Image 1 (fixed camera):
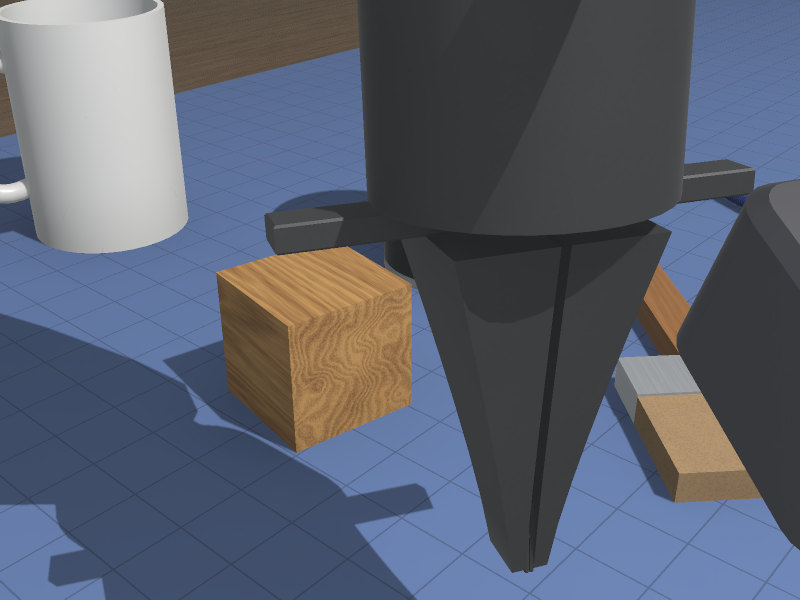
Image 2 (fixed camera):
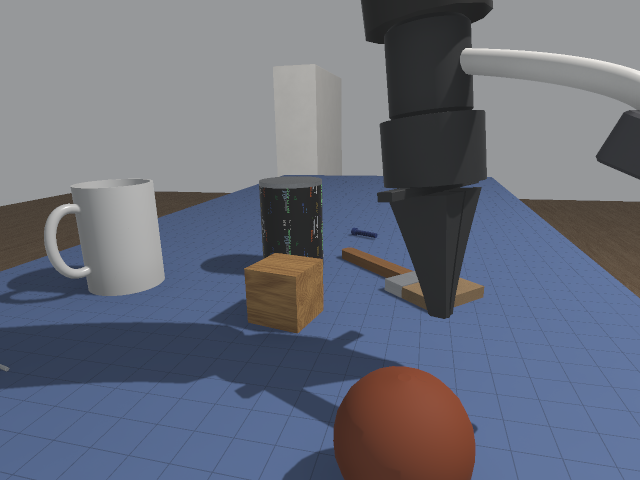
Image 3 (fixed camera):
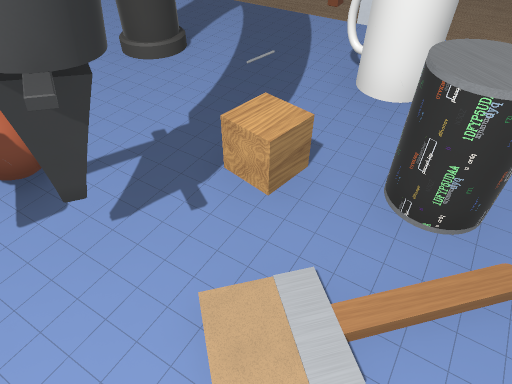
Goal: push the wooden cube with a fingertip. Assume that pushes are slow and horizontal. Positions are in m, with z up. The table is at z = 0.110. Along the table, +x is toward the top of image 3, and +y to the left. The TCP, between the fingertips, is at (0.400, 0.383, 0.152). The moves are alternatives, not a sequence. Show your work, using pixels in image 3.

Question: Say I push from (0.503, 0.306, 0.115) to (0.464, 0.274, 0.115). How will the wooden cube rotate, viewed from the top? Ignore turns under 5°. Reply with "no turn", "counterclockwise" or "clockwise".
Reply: Center of mass: (266, 142)
Path: (216, 147) to (252, 175)
Looking along the push, its line passes 0.021 m right of the center of mass.
Pushing on the right turns it counterclockwise.
Answer: counterclockwise

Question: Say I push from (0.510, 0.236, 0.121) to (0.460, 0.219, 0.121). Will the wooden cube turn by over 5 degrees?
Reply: Center of mass: (266, 142)
Path: (294, 138) to (320, 174)
Looking along the push, its line passes 0.033 m left of the center of mass.
Pushing on the left turns it clockwise.
Answer: Yes

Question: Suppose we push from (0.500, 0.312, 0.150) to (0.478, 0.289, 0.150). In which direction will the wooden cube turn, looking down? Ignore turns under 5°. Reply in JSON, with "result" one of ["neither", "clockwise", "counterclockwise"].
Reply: Center of mass: (266, 142)
Path: (205, 115) to (232, 130)
Looking along the push, its line passes 0.022 m right of the center of mass.
Pushing on the right turns it counterclockwise.
Answer: {"result": "counterclockwise"}

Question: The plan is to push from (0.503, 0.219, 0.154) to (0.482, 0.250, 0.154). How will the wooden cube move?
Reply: Center of mass: (266, 142)
Path: (317, 109) to (282, 123)
Looking along the push, its line passes 0.007 m left of the center of mass.
Pushing on the left turns it clockwise.
Answer: It slides, and turns clockwise by about 20° (seen from above).

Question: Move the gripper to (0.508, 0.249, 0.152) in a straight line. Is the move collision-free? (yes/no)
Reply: Path of the gripper's tip: (74, 196) to (281, 109)
Height above the table: 0.042 m to 0.042 m
After 0.109 m, a finger hits the wooden cube at (226, 118).
Answer: no

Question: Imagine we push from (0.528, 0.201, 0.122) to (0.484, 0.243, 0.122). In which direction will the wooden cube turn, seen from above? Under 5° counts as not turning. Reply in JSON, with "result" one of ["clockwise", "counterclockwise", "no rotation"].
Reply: Center of mass: (266, 142)
Path: (329, 126) to (288, 154)
Looking along the push, its line passes 0.012 m left of the center of mass.
Pushing on the left turns it clockwise.
Answer: {"result": "clockwise"}

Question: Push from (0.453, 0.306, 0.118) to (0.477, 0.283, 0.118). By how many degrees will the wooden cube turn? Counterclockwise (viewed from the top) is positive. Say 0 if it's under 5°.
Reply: Center of mass: (266, 142)
Path: (211, 182) to (240, 163)
Looking along the push, its line passes 0.012 m left of the center of mass.
Pushing on the left turns it clockwise.
Answer: -20

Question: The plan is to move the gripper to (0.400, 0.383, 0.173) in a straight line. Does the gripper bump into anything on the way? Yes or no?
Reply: Path of the gripper's tip: (74, 196) to (62, 170)
Height above the table: 0.042 m to 0.063 m
Nothing is in the way.
Answer: No
